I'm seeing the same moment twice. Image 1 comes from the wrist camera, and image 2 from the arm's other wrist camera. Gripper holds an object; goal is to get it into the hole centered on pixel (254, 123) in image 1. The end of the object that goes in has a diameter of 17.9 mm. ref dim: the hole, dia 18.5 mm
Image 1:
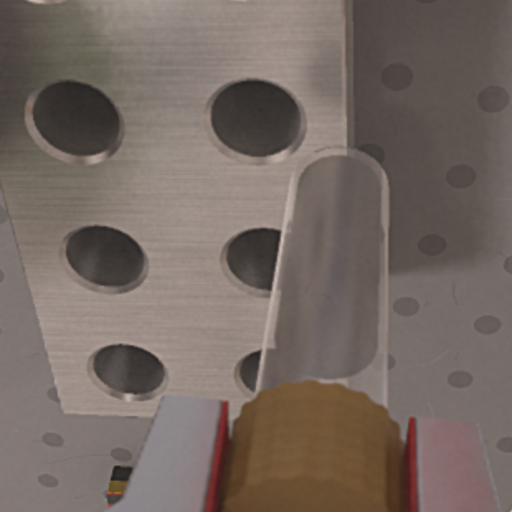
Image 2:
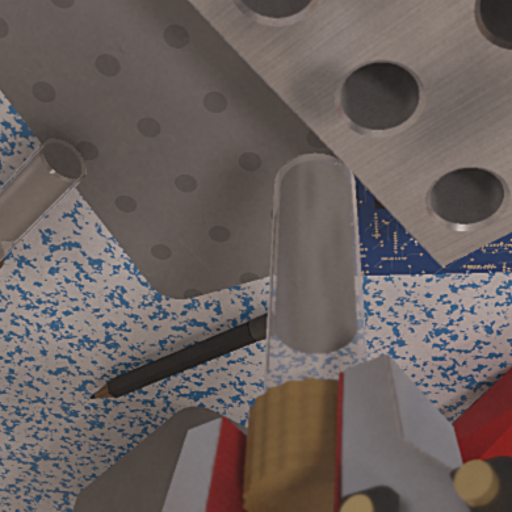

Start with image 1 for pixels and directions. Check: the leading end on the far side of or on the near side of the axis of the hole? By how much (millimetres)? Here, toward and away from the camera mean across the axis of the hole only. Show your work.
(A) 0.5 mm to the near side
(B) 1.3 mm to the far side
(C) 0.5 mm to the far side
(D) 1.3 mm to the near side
Image 1: leading end at [339, 185], hole at [254, 123]
Image 2: leading end at [314, 182], hole at [379, 100]
Let g be the gap along the axis, d the offset away from image 1's camera, and s the offset to the right in image 1
s ≈ 17.5 mm
In image 1 it looks 8.2 mm out along the axis: 0.55 g + 0.83 d - 0.07 s = 8.2
In image 2 it looks 17.3 mm out along the axis: 0.52 g - 0.77 d + 0.36 s = 17.3
Solving: g = 19.2 mm, d = -1.3 mm
Answer: D

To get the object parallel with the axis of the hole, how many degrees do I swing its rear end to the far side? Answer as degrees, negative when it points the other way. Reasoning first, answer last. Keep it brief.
If it were straight, the object would be seen about 37° from end-on
It's seen about 33° from end-on
Its rear end leans 37 - 33 = 4° to the near side, so its leading end points to the far side
Answer: 4

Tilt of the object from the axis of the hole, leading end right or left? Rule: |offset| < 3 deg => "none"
none
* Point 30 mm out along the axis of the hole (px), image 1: [236, 216]
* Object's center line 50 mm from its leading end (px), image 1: [322, 383]
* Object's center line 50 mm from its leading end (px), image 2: [316, 365]
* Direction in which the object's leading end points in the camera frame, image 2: [0.05, -0.65, 0.76]
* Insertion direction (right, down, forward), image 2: [0.09, -0.62, 0.78]
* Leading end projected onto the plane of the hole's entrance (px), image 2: [317, 134]
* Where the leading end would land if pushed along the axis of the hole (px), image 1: [342, 128]

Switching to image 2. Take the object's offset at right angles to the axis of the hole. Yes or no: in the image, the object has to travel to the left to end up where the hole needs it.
No

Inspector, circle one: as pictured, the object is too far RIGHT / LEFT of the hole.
Left

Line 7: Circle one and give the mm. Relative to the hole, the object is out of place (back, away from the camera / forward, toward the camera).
Back, away from the camera, 9.8 mm

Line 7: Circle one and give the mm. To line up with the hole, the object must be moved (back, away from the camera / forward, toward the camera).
Forward, toward the camera, 9.8 mm
